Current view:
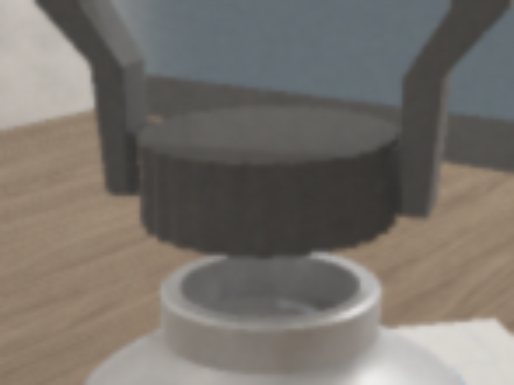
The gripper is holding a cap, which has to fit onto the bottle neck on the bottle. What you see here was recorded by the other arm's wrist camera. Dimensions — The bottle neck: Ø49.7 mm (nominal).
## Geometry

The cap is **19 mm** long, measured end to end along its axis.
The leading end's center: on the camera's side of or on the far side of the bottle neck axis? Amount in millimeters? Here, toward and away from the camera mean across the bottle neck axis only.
Unclear from this view: somewhere between 3.0 mm to the camera's side and 6.0 mm to the far side. A closer look or another angle would help.
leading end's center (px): x=268, y=216
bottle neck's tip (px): x=269, y=283
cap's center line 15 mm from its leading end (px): x=267, y=149
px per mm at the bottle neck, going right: 4.4
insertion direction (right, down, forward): [0.02, 0.94, 0.35]
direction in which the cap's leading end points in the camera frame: [0.02, 0.94, 0.35]
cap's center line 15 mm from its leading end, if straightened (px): x=267, y=149
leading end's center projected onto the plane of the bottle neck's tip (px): x=269, y=283
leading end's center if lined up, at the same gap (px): x=268, y=216
